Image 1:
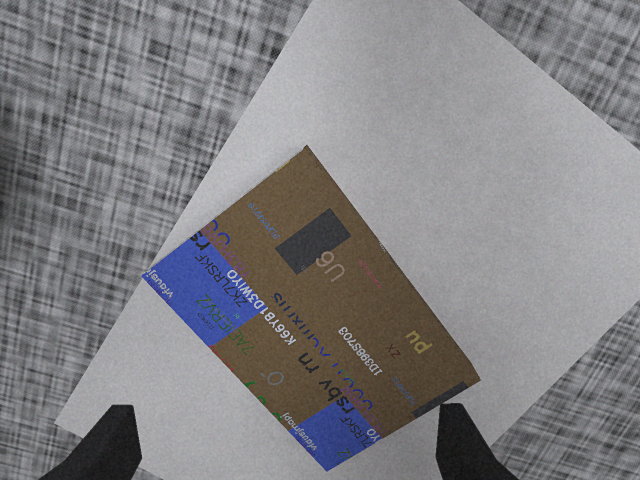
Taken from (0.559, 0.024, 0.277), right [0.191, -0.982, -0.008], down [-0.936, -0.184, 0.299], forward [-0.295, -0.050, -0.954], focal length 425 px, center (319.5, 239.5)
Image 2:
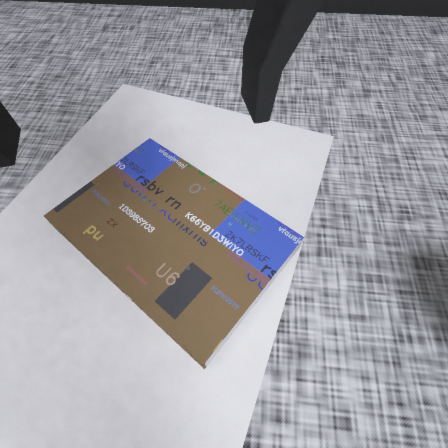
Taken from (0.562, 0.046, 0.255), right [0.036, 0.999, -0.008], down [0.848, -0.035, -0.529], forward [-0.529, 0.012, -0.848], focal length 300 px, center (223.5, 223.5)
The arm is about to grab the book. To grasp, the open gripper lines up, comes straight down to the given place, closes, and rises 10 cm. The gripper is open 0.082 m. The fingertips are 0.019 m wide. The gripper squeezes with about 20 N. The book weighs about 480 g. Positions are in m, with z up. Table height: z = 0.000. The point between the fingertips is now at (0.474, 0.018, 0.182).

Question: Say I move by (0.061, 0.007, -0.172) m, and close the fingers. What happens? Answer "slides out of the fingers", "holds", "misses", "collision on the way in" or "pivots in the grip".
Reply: slides out of the fingers
